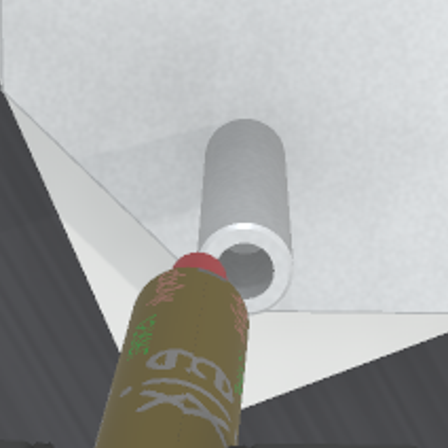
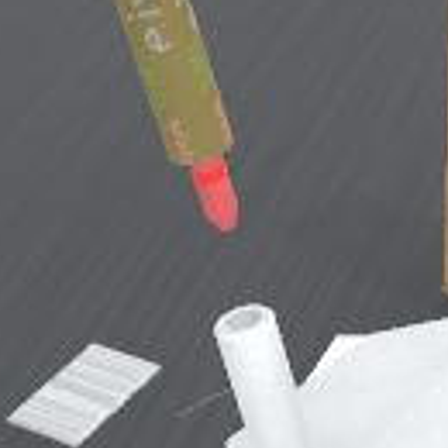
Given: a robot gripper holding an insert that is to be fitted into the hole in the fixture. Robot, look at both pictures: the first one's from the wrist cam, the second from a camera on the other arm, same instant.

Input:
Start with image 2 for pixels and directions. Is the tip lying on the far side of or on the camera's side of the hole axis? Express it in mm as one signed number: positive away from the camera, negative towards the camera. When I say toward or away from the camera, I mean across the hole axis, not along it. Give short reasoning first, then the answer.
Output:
Image 2: tip at (227, 226), hole at (243, 320)
Image 1: tip at (200, 268), hole at (244, 271)
Let g be the gap along the axis, d the offset away from image 2's camera, and s the offset to the right in image 2
s ≈ 1.7 mm
In image 2 it looks 12.2 mm out along the axis: 0.88 g + 0.47 d = 12.2
In image 1 it looks -3.5 mm across the axis (right is positive): -0.83 d + 0.56 s = -3.5
Solving: g = 11.0 mm, d = 5.4 mm
=> 5.4
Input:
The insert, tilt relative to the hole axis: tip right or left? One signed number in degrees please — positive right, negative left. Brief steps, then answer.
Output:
Tip at (227, 226)
30 mm back along its center line: (153, 2)
If it were straight, that would be at (159, 3)
The difference has a component of 5.5 px left
At about 8.3 px/mm, that's 5.5 / 8.3 = 0.7 mm
Its rear end leans asin(0.7 / 30) = 1° that way, so its tip points right
=> 1
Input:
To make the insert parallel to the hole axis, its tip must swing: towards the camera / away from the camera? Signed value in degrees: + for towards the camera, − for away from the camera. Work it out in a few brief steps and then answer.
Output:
Tip at (227, 226)
30 mm back along its center line: (153, 2)
If it were straight, that would be at (159, 3)
The difference has a component of 2.7 px away from the camera
At about 2.58 px/mm, that's 2.7 / 2.58 = 1.0 mm
Its rear end leans asin(1.0 / 30) = 2° that way, so its tip points towards the camera
=> -2
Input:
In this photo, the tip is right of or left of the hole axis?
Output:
Right
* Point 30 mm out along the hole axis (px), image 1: (244, 431)
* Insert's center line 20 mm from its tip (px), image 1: (180, 376)
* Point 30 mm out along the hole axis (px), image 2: (177, 108)
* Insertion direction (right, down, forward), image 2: [0.23, 0.74, 0.63]
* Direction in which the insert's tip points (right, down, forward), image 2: [0.26, 0.76, 0.60]
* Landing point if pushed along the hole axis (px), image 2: (249, 298)
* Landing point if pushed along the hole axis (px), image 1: (203, 221)
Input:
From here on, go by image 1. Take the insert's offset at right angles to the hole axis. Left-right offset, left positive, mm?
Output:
3.6 mm
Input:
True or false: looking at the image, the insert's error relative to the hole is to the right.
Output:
False
